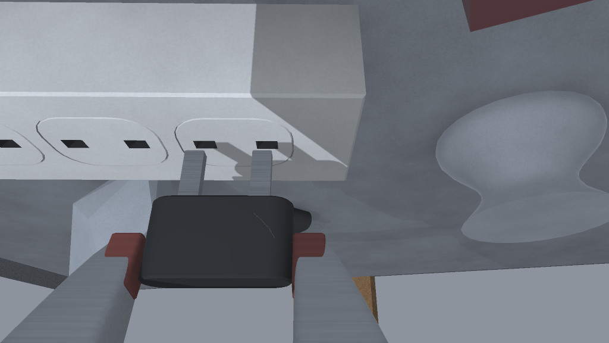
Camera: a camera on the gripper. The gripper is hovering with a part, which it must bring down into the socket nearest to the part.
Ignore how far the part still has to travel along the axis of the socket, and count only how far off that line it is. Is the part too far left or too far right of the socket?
left
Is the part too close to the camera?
Yes.
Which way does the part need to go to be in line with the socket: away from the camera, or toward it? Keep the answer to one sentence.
It needs to go away from the camera.
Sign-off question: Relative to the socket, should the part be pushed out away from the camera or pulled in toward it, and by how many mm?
Out away from the camera, 7.4 mm
